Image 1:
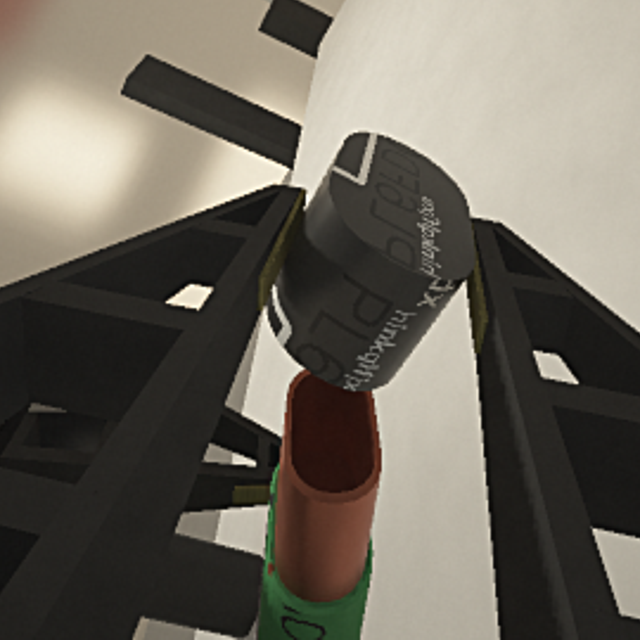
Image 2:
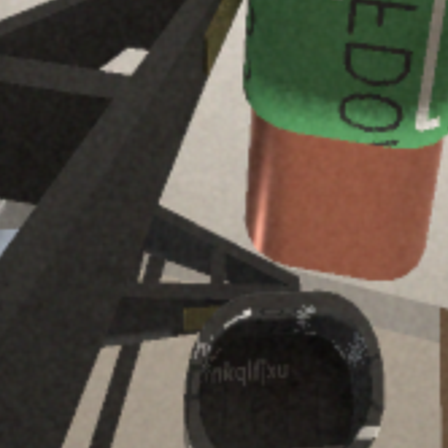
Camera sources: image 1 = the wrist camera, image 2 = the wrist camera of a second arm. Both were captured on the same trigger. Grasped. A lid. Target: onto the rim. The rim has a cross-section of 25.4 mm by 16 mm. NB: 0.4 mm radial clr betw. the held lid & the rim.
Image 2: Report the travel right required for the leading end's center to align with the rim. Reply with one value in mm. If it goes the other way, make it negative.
+4.6

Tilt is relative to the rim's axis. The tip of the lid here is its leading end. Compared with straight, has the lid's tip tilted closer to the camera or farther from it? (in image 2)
Closer to the camera.

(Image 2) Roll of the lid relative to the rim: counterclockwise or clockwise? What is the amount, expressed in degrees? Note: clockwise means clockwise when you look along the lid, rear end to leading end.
Clockwise, 13 deg

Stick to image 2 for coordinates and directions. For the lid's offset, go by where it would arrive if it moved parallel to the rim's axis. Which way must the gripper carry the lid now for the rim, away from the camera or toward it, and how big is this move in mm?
Away from the camera, 1.9 mm.

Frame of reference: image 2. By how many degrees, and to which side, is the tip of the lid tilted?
6° to the right

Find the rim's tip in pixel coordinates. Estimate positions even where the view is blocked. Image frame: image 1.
(332, 424)

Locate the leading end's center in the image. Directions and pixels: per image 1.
(341, 293)

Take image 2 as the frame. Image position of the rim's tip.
(336, 215)

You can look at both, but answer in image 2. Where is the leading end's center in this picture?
(287, 378)

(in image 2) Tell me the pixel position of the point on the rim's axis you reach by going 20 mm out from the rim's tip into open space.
(324, 318)

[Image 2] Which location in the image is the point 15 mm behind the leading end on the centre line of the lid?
(277, 398)

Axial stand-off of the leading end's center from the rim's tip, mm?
30.5 mm

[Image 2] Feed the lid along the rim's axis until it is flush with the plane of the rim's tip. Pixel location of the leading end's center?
(301, 223)

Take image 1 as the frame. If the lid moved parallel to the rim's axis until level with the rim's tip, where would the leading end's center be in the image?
(321, 450)

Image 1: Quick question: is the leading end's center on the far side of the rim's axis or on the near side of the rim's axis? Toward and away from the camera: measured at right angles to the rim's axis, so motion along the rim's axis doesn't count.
Near side
